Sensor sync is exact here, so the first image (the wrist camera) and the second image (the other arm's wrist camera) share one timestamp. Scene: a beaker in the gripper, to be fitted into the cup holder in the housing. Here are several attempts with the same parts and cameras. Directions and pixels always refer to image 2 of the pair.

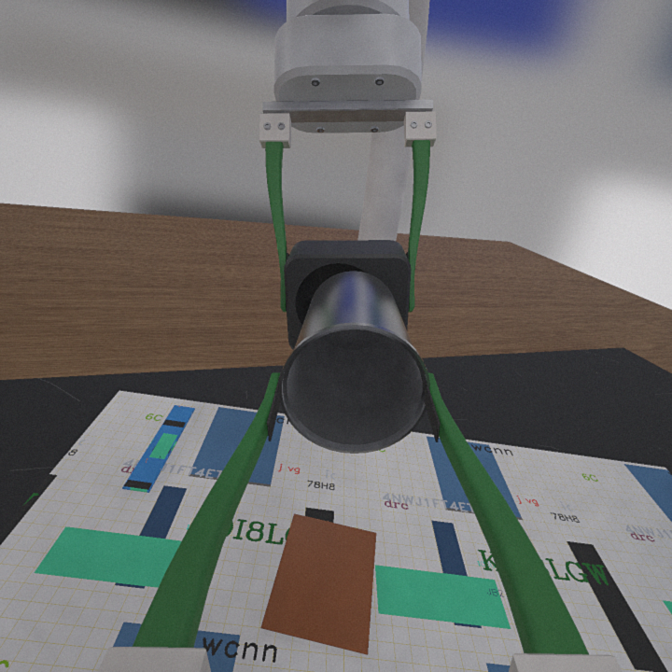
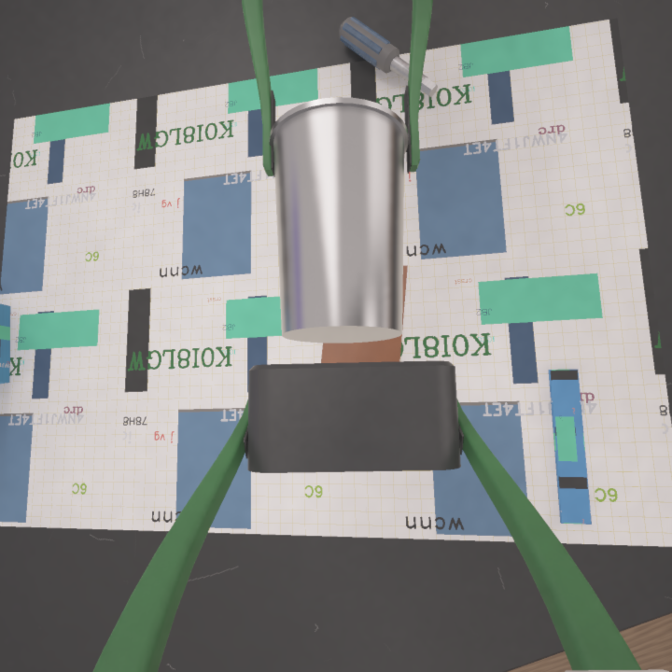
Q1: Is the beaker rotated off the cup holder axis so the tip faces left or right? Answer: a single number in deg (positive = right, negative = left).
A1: 0
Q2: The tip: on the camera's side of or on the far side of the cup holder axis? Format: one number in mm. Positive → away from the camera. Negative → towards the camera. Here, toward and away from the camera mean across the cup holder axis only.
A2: -0.8
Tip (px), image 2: (341, 335)

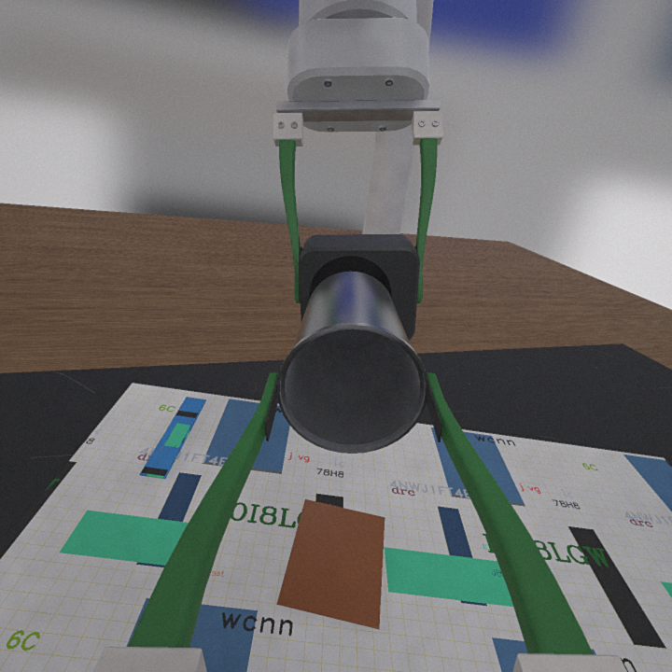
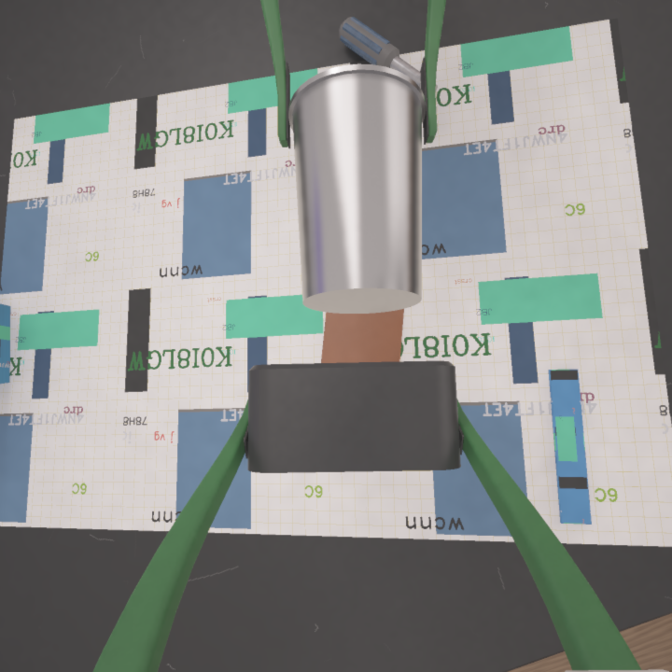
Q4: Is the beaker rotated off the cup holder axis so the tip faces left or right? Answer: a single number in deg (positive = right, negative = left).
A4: 0
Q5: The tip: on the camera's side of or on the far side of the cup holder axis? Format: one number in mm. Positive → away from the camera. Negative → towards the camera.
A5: 0.0
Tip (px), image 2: (361, 302)

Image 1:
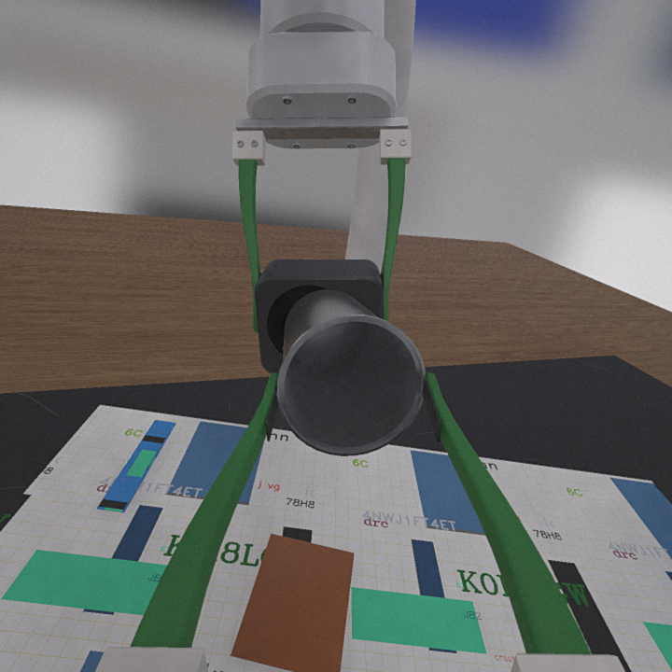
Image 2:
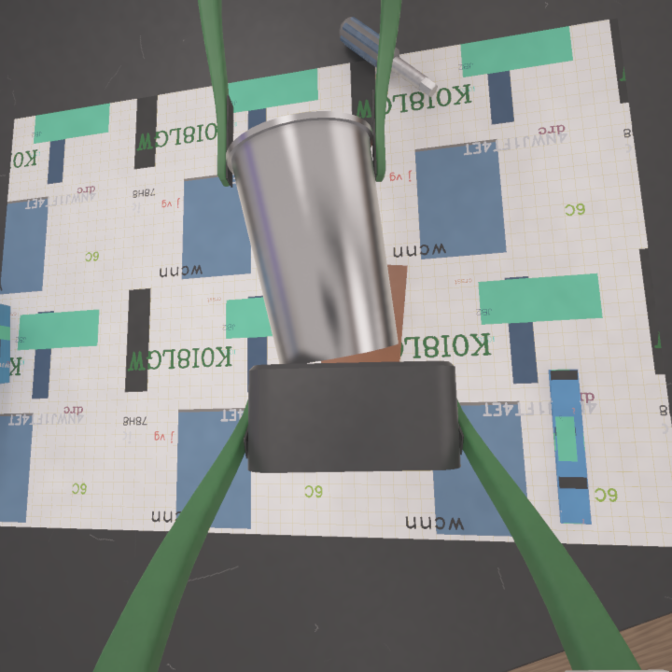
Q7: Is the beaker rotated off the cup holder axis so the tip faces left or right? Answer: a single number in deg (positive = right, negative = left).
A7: +9
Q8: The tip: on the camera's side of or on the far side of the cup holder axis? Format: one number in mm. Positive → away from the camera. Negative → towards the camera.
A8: +0.1
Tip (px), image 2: (339, 354)

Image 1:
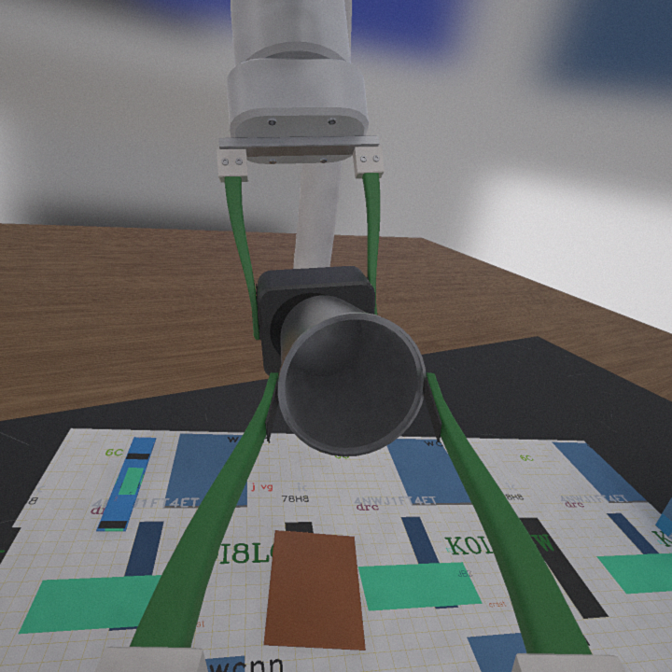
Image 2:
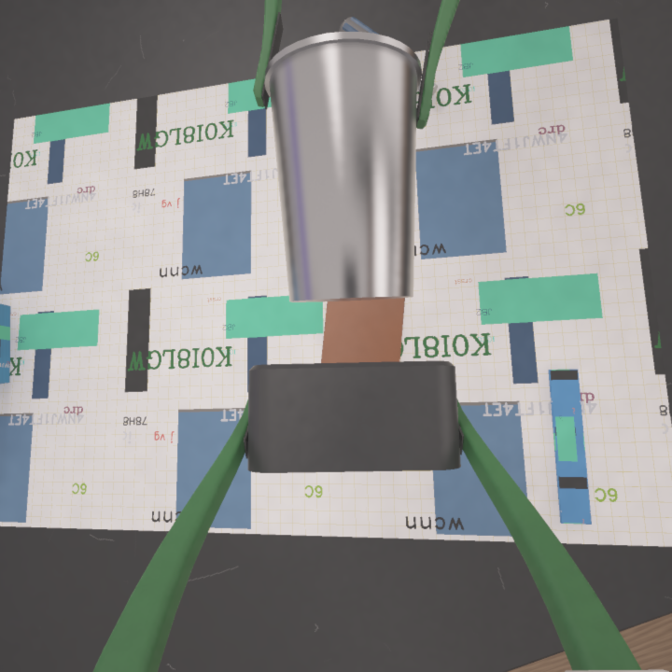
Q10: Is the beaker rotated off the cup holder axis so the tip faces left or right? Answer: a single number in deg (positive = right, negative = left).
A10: +1
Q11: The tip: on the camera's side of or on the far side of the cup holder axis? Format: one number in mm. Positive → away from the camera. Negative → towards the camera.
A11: -6.9
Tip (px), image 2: (351, 299)

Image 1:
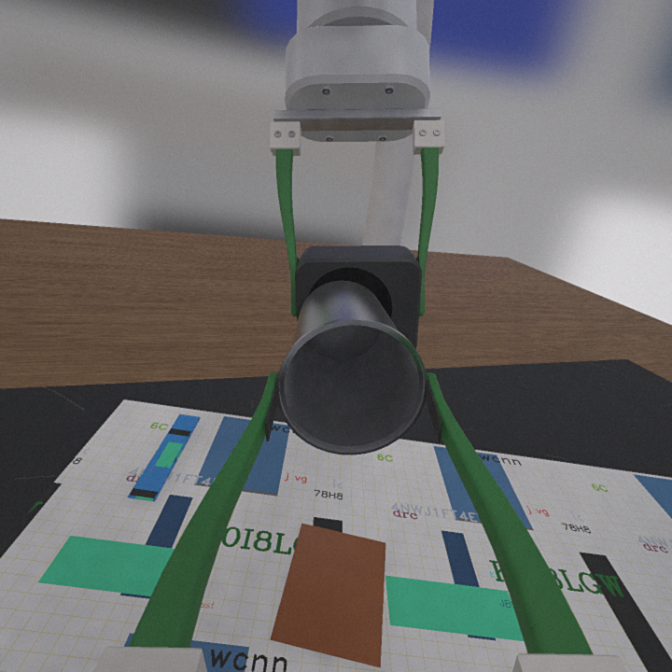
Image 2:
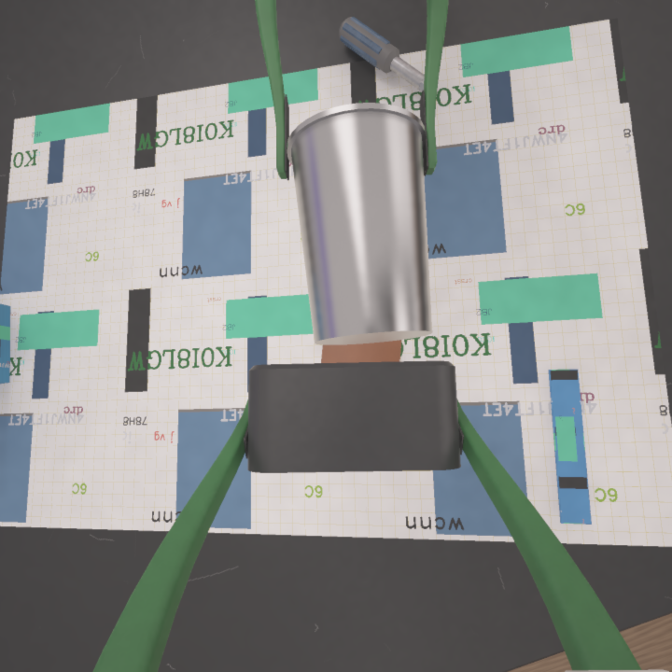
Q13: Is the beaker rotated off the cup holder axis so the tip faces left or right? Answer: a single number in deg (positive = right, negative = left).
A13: +3
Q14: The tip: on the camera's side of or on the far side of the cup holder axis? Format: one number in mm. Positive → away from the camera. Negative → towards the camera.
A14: +3.0
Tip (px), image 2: (372, 338)

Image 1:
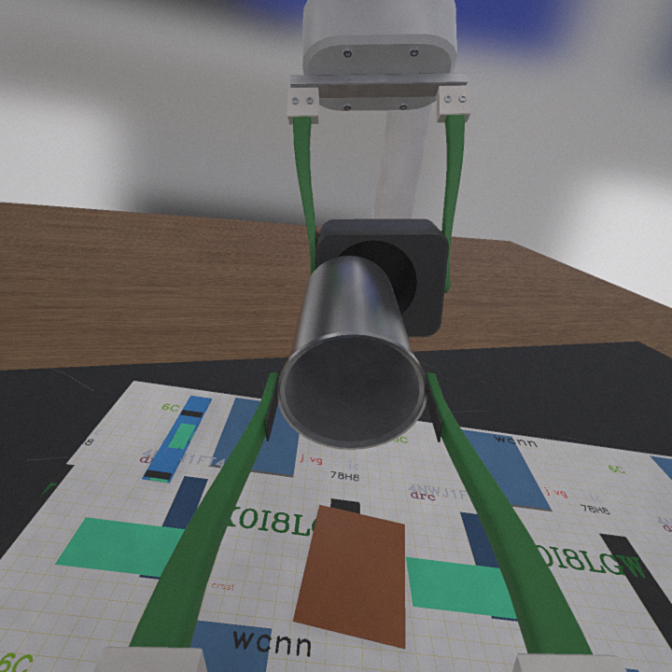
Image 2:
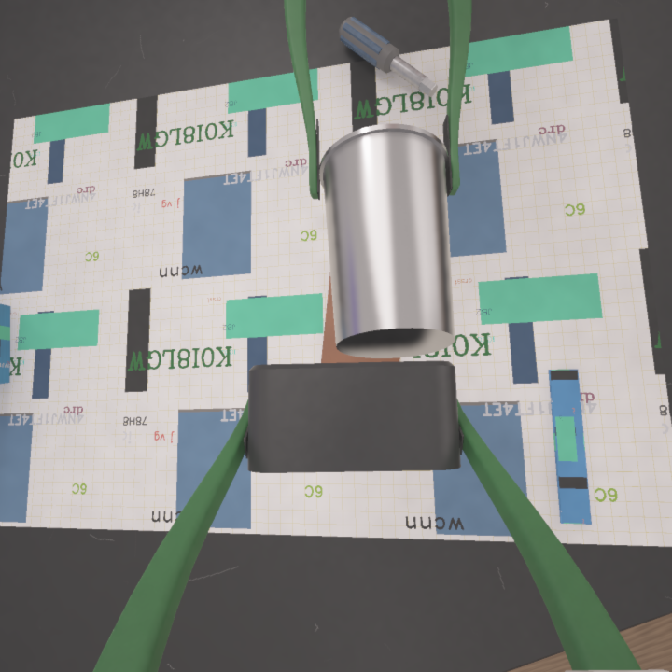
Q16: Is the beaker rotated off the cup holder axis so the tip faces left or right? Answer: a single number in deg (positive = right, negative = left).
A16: +1
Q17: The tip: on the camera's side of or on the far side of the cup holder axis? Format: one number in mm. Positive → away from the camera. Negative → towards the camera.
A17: +4.1
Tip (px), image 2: (394, 345)
